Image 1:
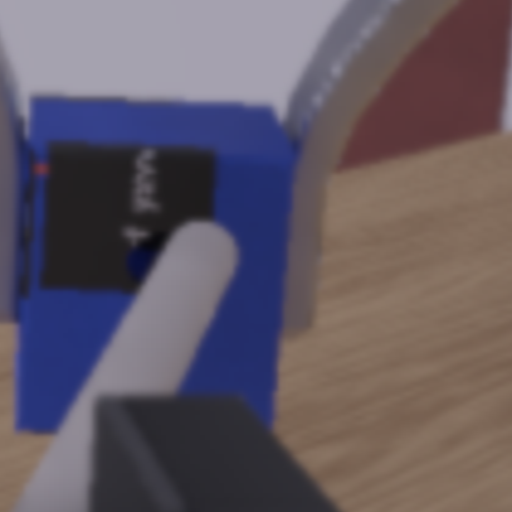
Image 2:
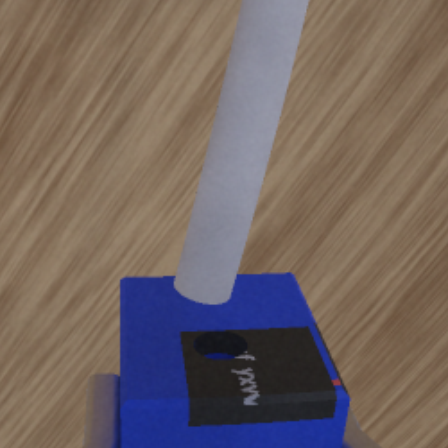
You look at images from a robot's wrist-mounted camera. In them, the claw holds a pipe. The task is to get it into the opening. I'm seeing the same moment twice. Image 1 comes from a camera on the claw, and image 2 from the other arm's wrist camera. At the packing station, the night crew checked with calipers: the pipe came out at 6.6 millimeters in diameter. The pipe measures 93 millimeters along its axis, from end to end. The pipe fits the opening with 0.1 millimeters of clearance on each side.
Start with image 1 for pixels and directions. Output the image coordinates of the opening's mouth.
[161, 263]
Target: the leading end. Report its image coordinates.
[202, 254]
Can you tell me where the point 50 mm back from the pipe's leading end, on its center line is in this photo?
[113, 421]
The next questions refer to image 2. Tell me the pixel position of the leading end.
[202, 289]
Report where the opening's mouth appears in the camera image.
[220, 344]
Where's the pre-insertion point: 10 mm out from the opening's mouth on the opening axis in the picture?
[224, 274]
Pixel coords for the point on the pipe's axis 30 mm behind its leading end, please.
[268, 29]
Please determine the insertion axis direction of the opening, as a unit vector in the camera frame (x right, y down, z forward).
[0.01, 0.95, 0.30]
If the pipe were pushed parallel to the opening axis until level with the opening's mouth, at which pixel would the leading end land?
[199, 364]
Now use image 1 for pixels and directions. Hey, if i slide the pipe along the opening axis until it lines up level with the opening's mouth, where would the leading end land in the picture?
[195, 224]
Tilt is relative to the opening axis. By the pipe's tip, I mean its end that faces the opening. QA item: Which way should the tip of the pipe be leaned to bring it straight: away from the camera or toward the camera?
The tip should be leaned 4° toward the camera.
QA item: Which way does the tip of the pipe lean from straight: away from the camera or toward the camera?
The tip leans 4° away from the camera.
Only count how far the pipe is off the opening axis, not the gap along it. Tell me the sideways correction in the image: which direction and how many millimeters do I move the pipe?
Left, 4 mm
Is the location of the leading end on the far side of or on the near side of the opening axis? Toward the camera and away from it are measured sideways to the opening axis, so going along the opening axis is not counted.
near side
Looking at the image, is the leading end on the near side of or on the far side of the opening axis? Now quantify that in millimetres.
near side, 3 mm
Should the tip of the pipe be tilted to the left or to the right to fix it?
The tip should be tilted to the left.
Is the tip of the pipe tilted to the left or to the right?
The tip is tilted to the right.
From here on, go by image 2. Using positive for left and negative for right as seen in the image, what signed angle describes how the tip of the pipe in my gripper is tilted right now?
12°
